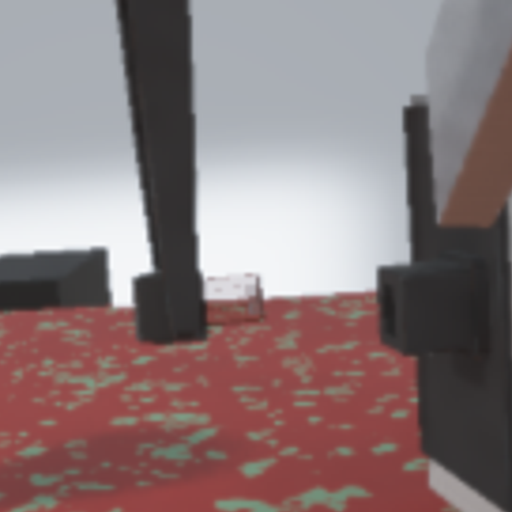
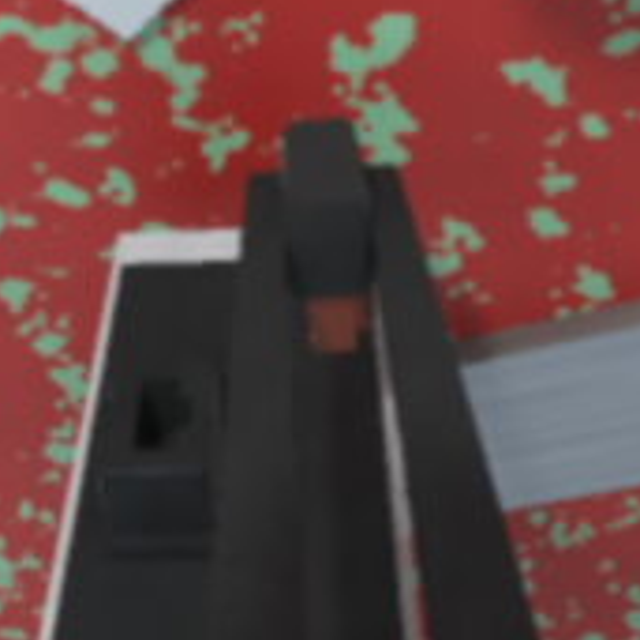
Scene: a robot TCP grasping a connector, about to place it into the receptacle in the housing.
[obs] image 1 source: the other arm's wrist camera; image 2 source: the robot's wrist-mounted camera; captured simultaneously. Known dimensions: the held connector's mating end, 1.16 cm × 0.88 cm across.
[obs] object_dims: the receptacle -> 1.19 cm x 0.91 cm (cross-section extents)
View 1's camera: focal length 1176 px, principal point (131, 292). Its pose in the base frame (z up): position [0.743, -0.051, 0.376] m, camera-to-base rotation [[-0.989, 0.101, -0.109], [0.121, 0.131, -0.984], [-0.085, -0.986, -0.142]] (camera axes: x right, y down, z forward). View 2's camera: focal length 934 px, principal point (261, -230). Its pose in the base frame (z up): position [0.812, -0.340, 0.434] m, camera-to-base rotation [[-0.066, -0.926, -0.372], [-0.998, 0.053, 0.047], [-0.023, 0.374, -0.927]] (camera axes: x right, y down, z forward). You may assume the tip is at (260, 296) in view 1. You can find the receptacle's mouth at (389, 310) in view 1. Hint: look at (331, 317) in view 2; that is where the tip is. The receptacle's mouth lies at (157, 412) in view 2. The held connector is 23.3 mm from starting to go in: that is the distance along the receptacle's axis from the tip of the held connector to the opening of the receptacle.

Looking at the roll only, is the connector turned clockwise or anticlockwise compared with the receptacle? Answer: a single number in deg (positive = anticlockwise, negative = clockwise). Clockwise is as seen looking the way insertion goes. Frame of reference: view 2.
3
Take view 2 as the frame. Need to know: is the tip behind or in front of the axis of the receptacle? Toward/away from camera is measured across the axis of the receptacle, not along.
in front
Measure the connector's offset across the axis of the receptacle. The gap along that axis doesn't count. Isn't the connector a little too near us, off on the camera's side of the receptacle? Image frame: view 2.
Yes
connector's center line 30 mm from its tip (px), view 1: (143, 308)
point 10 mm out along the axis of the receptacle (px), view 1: (347, 314)
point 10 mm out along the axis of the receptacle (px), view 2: (151, 371)
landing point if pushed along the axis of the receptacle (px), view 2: (336, 417)
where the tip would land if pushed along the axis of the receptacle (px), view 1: (349, 287)
